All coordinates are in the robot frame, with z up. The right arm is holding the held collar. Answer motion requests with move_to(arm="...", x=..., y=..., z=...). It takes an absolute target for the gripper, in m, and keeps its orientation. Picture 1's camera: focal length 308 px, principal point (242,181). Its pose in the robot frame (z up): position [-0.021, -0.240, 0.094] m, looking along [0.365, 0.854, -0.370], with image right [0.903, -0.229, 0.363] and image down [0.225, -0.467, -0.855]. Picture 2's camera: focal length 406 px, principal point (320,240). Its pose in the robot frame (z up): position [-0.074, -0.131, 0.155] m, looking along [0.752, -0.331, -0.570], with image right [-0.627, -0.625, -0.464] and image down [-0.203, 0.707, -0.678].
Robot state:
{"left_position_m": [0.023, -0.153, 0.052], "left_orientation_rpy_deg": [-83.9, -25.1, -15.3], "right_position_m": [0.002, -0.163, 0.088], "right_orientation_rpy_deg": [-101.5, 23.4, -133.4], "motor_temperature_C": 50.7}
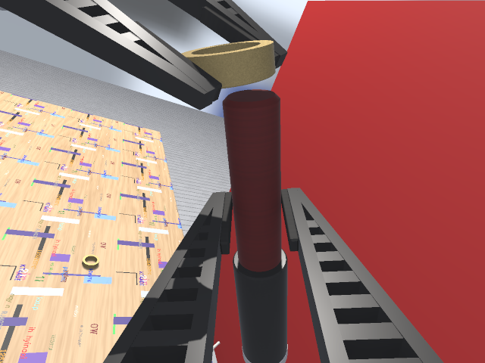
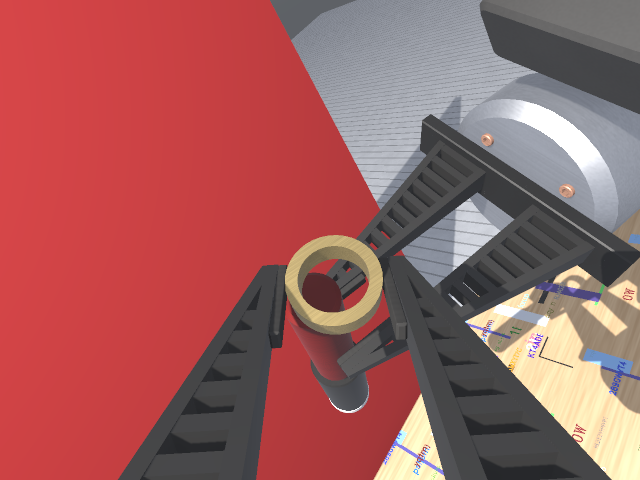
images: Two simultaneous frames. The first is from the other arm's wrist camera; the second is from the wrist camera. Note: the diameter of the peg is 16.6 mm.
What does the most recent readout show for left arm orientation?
[-83.9, -25.1, -15.3]

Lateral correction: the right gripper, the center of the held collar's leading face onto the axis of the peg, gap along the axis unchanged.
move_to(arm="right", x=0.008, y=-0.159, z=0.091)
